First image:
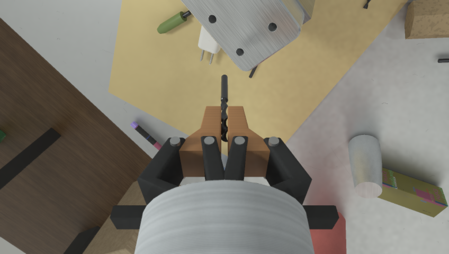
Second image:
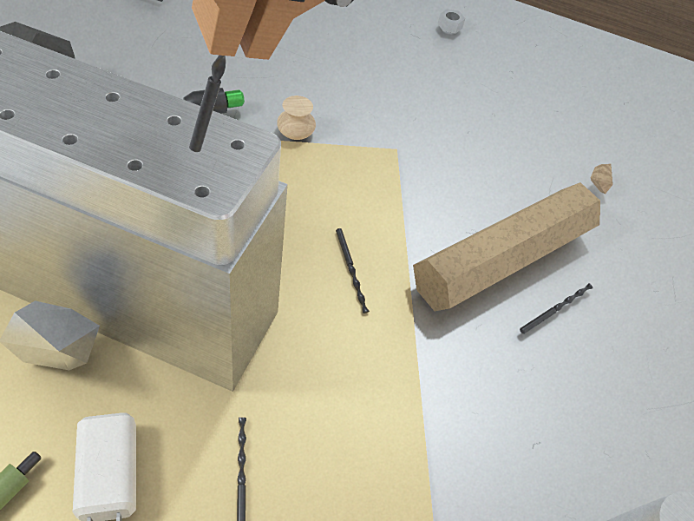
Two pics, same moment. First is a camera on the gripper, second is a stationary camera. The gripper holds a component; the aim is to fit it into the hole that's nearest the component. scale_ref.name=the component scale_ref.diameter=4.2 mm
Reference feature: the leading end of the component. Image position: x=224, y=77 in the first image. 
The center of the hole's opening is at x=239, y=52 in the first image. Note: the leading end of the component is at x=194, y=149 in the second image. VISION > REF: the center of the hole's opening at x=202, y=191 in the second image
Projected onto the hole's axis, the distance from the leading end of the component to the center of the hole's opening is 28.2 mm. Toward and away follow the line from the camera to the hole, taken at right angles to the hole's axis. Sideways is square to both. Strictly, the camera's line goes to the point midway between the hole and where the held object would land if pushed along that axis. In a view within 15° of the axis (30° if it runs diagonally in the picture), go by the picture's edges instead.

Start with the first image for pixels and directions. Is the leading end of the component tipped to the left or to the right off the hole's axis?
left

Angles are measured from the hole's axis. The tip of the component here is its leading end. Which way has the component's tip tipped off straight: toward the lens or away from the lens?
Away from the lens, by 9°.

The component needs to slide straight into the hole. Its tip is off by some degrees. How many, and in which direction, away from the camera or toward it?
9 degrees, away from the camera.

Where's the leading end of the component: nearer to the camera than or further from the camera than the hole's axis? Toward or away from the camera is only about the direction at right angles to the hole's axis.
further

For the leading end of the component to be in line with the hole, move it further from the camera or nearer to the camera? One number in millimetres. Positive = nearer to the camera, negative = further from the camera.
6.2
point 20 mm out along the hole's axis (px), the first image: x=232, y=64
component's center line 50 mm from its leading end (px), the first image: x=224, y=122
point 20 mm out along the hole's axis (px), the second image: x=199, y=153
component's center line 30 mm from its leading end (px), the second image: x=216, y=75
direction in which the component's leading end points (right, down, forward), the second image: [-0.37, 0.66, 0.65]
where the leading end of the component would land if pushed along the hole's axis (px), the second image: x=199, y=203
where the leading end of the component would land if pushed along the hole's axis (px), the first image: x=235, y=58
